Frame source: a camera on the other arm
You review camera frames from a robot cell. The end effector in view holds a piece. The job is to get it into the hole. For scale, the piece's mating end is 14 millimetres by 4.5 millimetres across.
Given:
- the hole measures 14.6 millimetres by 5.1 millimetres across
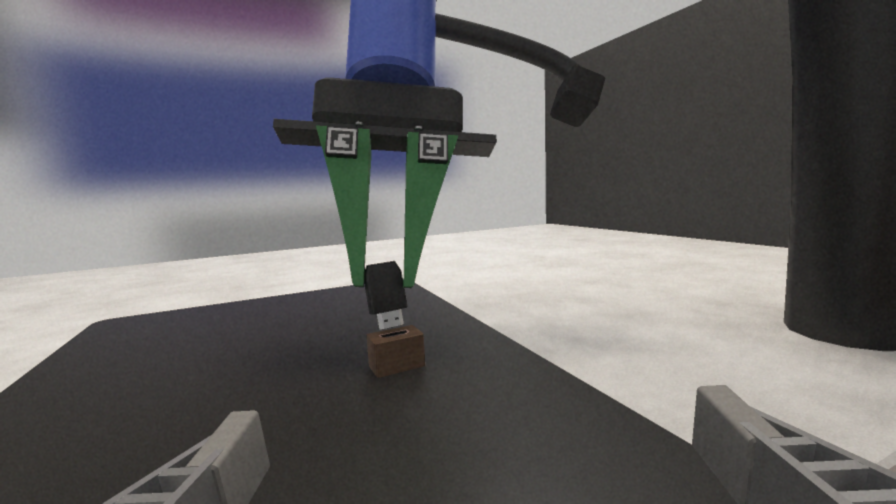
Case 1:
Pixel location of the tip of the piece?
(391, 327)
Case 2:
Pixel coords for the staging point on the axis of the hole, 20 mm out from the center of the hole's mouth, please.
(392, 298)
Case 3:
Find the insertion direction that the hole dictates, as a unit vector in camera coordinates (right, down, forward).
[0.05, 0.99, 0.16]
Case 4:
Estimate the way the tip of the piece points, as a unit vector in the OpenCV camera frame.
[0.18, 0.98, -0.05]
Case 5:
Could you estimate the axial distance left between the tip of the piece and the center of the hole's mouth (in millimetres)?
2.7 mm
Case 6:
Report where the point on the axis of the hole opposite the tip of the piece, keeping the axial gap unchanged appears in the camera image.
(394, 329)
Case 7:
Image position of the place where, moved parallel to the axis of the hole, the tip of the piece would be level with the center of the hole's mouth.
(391, 331)
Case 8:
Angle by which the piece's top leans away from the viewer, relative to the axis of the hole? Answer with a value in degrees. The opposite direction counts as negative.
+13.3
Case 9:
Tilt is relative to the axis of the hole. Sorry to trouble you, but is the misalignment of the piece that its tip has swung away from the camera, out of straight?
No
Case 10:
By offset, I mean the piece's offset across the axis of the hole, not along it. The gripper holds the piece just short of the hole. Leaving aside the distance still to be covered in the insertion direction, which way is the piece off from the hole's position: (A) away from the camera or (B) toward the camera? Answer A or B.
A
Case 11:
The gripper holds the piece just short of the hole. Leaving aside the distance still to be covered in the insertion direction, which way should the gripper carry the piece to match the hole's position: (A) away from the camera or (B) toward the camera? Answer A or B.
B
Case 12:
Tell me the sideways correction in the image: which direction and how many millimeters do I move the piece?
Right, 1.4 mm
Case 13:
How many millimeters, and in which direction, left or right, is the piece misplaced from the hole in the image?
1.4 mm, left
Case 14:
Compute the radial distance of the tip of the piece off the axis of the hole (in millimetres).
4.2 mm
